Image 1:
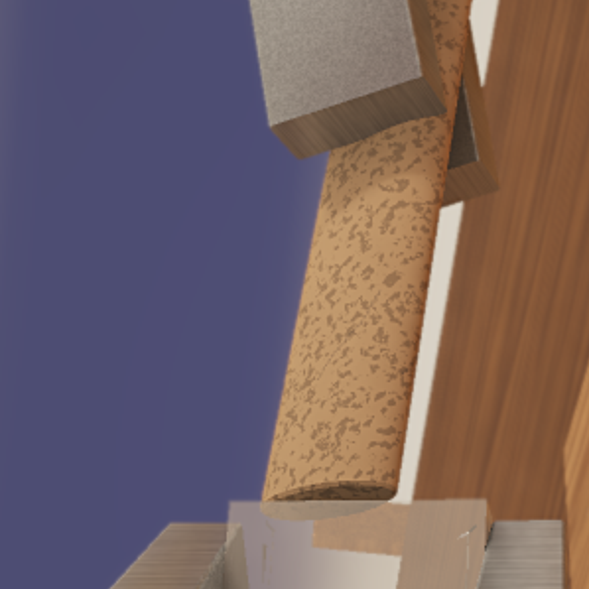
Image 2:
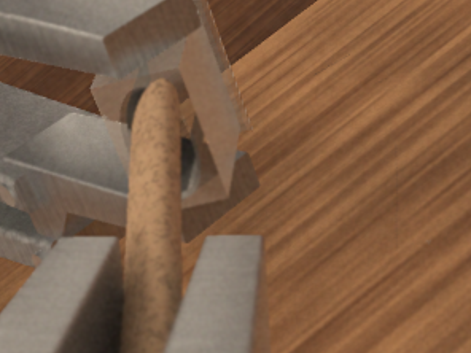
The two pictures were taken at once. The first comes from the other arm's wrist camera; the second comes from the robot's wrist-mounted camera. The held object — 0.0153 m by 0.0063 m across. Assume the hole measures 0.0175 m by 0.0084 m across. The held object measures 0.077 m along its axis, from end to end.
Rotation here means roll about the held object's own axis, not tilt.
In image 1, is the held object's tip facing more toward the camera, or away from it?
toward
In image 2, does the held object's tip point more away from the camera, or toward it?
away
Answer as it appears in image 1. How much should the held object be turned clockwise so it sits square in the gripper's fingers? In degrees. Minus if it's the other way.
15
